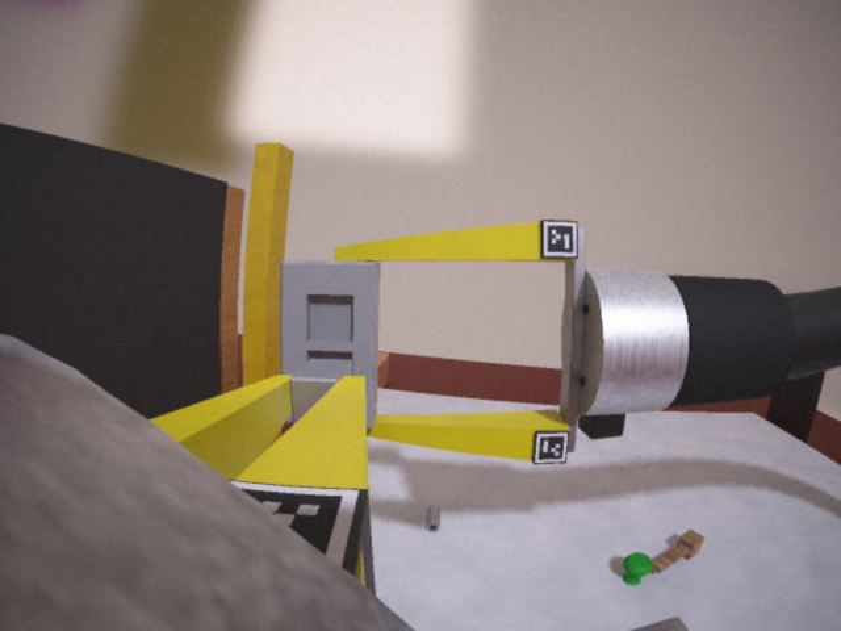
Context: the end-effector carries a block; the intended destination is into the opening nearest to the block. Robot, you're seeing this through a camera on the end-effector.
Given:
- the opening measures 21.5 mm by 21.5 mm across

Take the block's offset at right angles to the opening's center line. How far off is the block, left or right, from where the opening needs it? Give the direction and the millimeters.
6.9 mm right
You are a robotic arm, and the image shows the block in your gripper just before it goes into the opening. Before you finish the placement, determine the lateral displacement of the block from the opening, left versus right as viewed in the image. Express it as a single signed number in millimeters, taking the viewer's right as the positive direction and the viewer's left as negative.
+6.9 mm
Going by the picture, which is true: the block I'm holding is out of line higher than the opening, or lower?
higher
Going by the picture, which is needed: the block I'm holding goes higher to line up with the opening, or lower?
lower
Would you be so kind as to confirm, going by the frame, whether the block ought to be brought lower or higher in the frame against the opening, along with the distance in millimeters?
Lower, 5.3 mm
